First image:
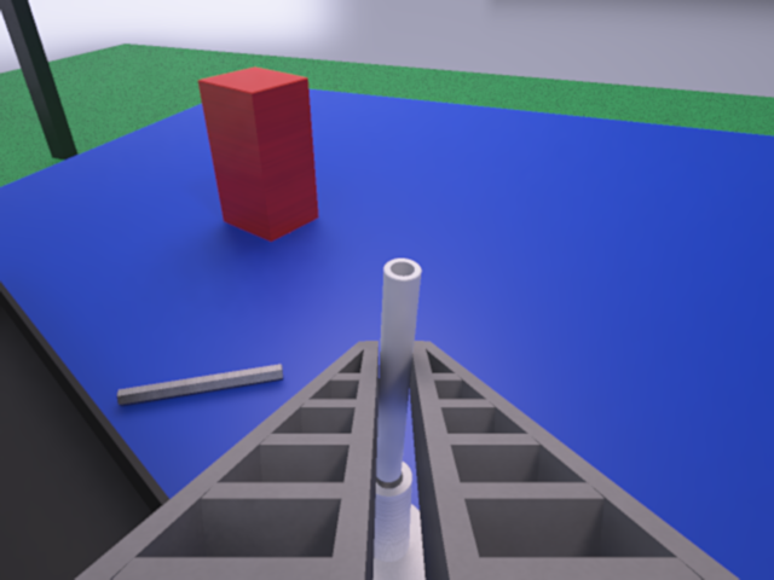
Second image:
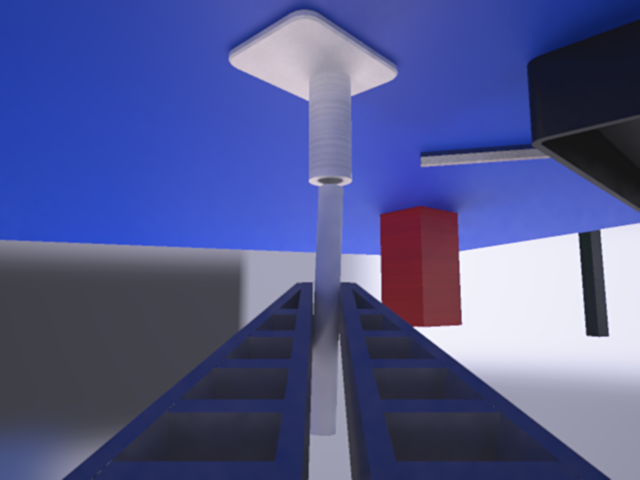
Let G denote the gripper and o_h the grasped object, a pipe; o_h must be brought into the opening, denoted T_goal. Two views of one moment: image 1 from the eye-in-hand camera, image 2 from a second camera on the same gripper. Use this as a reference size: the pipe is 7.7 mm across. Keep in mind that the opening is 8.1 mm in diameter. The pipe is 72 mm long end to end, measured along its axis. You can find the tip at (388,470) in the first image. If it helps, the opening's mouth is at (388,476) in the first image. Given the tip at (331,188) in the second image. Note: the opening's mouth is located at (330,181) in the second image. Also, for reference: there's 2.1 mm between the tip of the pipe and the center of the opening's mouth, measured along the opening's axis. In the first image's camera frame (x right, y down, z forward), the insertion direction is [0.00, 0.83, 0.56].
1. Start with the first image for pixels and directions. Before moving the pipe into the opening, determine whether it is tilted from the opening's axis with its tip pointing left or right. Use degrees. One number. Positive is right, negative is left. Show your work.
Tip at (388,470)
50 mm back along its center line: (397,345)
If it were straight, that would be at (388,332)
The difference has a component of 8.7 px right
At about 4.29 px/mm, that's 8.7 / 4.29 = 2.0 mm
Its back end leans asin(2.0 / 50) = 2° that way, so its tip points left
So: -2

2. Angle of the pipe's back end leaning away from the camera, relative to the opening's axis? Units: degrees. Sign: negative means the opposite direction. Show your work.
If it were straight, the pipe would be seen about 38° from end-on
It's seen about 33° from end-on
Its back end leans 38 - 33 = 5° closer to the camera, so its tip points farther from the camera
So: -5

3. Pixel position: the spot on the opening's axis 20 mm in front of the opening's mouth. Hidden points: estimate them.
(389,428)

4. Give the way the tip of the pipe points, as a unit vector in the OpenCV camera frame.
[-0.04, 0.78, 0.63]

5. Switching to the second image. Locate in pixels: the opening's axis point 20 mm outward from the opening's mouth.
(330,244)

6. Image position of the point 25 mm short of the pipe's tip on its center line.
(328,267)

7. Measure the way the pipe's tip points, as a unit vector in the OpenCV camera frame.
[0.04, -0.98, 0.22]

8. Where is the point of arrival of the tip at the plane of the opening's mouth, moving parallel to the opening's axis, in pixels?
(331,181)

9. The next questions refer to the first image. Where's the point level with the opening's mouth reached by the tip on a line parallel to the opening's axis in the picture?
(388,474)
